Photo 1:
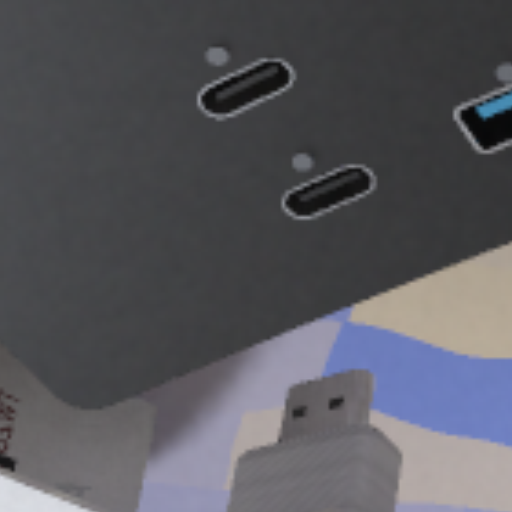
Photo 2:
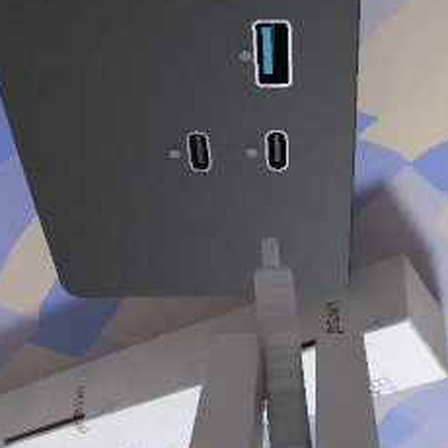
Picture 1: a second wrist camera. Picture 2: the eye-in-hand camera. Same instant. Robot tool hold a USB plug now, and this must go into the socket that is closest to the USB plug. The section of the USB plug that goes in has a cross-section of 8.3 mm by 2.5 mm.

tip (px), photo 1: (331, 383)
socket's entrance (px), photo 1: (328, 191)
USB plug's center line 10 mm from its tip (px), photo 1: (313, 484)
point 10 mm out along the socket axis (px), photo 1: (319, 260)
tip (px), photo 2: (270, 251)
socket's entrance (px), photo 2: (277, 150)
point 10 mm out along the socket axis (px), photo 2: (275, 189)
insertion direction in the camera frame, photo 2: [0.00, -0.85, 0.53]
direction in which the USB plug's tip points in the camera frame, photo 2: [-0.11, -0.91, 0.40]
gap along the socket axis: 27 mm
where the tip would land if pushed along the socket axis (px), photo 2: (275, 137)
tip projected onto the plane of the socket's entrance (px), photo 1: (355, 178)
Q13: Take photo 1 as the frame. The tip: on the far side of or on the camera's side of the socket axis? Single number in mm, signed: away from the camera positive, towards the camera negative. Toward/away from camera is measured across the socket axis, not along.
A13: -2
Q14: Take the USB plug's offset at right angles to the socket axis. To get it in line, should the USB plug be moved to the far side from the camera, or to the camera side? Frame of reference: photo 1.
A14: To the far side from the camera, 2 mm.
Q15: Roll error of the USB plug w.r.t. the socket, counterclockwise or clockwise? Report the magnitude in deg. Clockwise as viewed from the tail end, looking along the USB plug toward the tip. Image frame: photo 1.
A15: 0°
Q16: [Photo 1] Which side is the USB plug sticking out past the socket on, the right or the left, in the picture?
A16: right
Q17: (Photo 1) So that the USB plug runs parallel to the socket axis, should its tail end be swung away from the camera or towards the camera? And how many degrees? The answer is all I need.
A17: towards, 10°
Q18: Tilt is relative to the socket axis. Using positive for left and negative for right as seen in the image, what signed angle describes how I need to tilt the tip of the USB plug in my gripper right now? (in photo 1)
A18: 3°
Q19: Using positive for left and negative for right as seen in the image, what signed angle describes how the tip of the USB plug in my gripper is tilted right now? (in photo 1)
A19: -3°
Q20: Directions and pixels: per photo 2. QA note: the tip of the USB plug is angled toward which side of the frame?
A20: Left
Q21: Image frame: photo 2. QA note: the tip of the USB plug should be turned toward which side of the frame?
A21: Right
